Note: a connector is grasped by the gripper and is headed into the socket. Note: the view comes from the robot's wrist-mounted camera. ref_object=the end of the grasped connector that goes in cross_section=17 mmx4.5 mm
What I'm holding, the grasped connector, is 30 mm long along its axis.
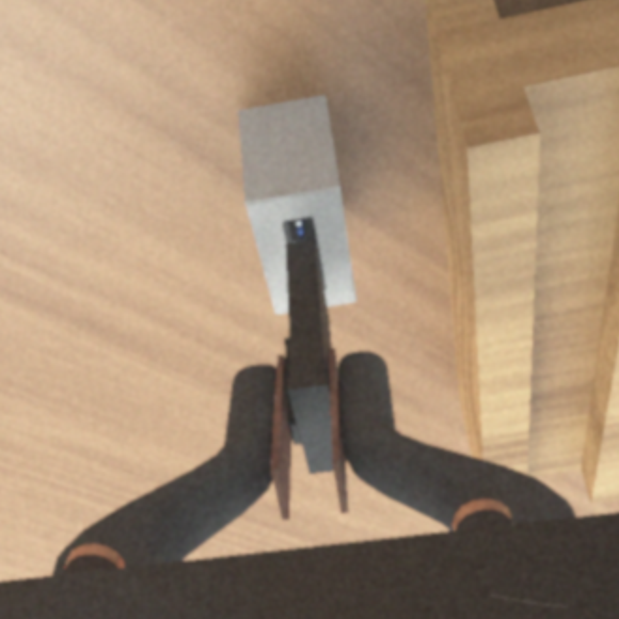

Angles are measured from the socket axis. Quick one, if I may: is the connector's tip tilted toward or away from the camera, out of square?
Away
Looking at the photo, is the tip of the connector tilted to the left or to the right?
To the right.
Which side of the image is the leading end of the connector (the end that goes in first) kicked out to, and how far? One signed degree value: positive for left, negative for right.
-2.2°
